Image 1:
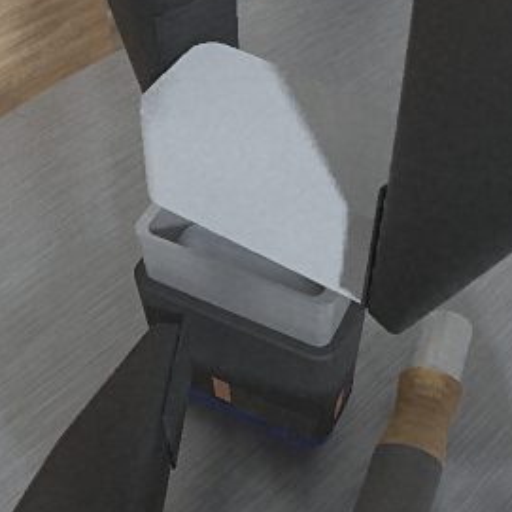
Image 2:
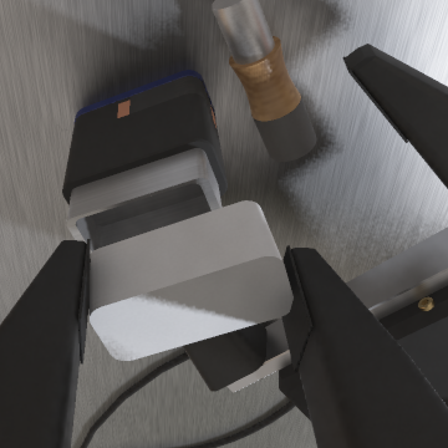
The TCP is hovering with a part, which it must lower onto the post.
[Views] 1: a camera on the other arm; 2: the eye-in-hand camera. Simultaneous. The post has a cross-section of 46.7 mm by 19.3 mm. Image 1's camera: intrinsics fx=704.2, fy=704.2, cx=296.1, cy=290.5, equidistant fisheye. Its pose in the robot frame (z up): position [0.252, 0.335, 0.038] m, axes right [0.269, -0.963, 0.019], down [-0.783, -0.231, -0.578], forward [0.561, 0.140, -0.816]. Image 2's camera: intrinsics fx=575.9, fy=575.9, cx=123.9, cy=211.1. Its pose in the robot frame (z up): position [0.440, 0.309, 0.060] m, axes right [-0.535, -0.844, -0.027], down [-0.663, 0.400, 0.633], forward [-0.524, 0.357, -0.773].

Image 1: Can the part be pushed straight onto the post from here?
Not yet. Swing the part's rear end 4 degrees to the left and 3 degrees further from the camera, pivoting on its leading end. Turn it 2 degrees anticlockwise, as seen from its rear end. Shift the part 7.7 mm to the left and 7.0 mm further from the camera. Then guide it straight on.
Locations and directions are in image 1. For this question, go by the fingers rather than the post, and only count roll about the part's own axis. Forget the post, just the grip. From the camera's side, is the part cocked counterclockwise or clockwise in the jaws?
counterclockwise
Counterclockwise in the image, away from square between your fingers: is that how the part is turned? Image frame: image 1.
Yes
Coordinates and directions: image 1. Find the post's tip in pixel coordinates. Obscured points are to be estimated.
[246, 235]
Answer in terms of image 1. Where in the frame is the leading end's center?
[284, 209]
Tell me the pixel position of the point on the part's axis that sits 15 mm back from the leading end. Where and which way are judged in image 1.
[292, 154]
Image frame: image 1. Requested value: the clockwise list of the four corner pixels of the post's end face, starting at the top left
[176, 172], [366, 240], [330, 309], [130, 230]
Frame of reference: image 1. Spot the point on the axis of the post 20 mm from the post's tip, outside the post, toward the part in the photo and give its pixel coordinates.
[243, 167]
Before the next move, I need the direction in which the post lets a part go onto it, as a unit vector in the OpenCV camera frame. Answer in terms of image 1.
[-0.02, 0.58, 0.82]
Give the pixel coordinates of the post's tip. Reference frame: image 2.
[144, 221]
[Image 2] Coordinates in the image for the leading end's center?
[180, 253]
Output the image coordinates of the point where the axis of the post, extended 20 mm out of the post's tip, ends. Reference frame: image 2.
[144, 267]
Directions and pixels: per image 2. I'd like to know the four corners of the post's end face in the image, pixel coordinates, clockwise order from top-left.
[63, 220], [206, 175], [226, 222], [89, 262]
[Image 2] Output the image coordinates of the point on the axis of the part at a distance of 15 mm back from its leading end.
[188, 291]
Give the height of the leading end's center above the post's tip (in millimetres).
15.7 mm
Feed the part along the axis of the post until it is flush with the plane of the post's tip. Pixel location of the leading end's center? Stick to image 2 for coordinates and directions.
[177, 218]
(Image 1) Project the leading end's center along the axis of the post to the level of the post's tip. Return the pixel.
[284, 260]
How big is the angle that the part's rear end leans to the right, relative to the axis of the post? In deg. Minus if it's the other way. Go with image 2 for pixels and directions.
5
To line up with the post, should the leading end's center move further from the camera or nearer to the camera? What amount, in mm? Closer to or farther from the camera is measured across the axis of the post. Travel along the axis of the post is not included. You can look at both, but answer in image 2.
further, 0.8 mm
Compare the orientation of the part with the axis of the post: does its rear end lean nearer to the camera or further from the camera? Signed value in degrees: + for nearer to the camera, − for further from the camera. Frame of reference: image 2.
1
